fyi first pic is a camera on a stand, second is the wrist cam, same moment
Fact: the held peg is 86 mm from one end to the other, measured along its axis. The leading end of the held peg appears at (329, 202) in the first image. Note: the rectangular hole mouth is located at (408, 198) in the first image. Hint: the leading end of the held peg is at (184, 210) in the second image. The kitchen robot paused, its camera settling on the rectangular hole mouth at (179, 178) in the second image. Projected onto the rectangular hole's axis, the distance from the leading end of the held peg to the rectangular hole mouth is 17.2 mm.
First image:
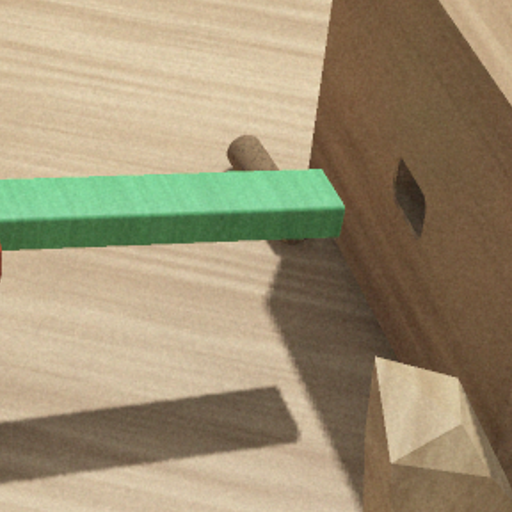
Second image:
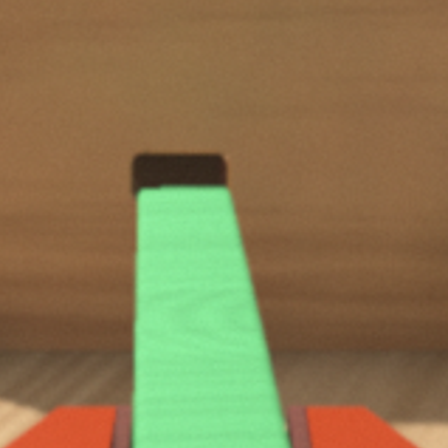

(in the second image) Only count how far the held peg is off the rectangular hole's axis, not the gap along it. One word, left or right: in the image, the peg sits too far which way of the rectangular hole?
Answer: right
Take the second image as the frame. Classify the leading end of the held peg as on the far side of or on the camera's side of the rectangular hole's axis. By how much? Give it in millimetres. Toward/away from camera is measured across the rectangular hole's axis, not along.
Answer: Camera's side, 0.9 mm
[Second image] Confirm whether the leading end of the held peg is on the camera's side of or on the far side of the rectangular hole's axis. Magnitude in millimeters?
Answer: Camera's side, 0.9 mm
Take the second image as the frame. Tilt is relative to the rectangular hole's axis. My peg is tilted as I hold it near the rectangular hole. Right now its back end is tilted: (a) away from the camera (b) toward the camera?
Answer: b
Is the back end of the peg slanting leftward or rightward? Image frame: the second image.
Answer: It slants rightward.
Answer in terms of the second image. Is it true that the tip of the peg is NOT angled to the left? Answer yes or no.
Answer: no
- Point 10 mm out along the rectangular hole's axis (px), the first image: (361, 201)
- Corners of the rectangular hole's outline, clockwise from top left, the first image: (398, 154), (426, 201), (419, 242), (391, 194)
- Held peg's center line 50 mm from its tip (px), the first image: (89, 211)
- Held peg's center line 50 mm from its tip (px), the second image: (198, 341)
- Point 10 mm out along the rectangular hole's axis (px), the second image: (178, 199)
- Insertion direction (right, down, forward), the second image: [-0.02, -0.21, 0.98]
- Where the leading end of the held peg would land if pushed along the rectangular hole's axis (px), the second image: (185, 174)
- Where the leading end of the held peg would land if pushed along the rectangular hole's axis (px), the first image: (410, 197)
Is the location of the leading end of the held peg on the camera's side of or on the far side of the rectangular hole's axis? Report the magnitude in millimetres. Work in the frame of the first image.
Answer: Camera's side, 1.4 mm
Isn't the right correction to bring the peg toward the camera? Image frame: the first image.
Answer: No
